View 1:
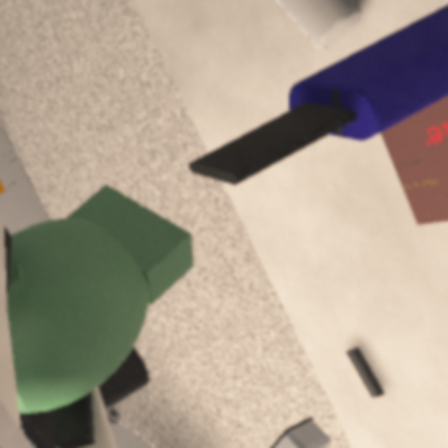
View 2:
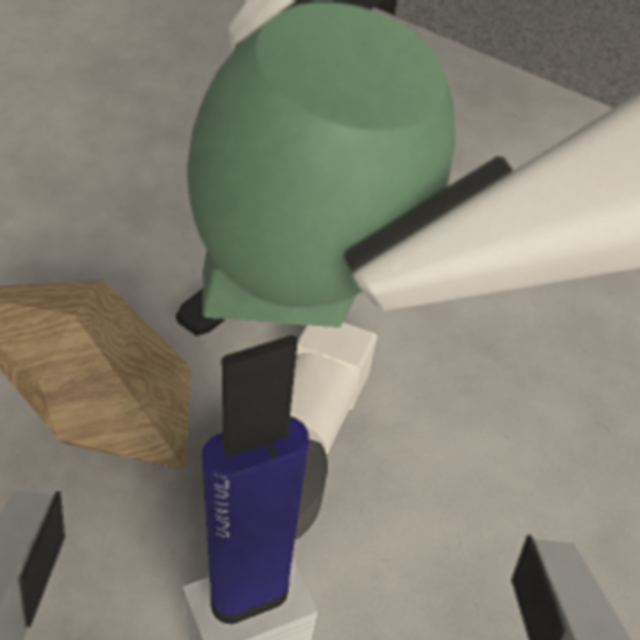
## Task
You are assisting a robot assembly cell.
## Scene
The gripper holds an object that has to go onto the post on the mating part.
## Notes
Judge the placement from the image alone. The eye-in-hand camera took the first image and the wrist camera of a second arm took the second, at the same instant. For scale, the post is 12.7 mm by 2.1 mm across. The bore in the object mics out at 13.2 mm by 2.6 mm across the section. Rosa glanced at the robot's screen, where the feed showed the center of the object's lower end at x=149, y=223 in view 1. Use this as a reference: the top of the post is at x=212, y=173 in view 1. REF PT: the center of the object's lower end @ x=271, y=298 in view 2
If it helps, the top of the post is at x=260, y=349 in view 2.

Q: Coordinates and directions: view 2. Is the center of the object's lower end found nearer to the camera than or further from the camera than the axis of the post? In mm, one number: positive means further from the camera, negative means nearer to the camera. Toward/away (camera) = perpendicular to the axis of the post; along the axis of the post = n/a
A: -2
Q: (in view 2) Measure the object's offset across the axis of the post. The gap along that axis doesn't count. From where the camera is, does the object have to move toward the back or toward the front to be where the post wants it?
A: back
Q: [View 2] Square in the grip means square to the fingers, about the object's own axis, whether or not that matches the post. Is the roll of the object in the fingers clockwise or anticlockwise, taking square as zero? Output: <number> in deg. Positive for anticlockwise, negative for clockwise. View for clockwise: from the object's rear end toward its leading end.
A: -20
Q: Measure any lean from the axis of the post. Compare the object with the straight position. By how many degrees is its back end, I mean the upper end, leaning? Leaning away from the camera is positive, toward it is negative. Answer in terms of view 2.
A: -7°
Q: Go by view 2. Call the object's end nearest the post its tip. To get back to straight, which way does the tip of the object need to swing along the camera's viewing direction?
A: Toward the camera
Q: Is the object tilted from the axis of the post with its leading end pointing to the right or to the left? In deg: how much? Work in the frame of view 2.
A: left, 10°
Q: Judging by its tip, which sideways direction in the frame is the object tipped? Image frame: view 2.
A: Left
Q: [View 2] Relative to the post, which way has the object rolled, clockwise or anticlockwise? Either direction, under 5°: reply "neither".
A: clockwise
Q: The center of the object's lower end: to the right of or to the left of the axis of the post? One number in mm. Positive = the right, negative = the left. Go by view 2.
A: 1
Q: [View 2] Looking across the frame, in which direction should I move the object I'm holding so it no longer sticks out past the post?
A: To the left.
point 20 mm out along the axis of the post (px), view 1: x=114, y=225
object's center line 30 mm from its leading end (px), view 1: x=18, y=339
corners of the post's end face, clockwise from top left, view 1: x=187, y=161, x=236, y=174, x=238, y=186, x=190, y=172
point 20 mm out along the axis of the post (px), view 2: x=264, y=250
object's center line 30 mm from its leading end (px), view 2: x=332, y=123
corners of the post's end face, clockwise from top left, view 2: x=219, y=356, x=294, y=333, x=299, y=343, x=225, y=366
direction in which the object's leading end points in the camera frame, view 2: [-0.17, 0.46, 0.87]
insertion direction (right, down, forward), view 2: [-0.01, 0.57, 0.82]
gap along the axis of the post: 14 mm
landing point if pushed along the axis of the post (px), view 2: x=268, y=362
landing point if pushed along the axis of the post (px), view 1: x=215, y=188
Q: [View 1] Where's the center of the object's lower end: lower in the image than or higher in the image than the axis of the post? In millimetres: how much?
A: lower, 3 mm
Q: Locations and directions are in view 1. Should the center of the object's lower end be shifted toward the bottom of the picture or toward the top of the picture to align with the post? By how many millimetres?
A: up, 3 mm
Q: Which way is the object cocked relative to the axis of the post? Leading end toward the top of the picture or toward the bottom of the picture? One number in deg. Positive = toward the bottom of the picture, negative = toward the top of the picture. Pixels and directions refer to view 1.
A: -12
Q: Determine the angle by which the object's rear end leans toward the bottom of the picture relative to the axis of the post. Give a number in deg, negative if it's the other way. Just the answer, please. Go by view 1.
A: 12
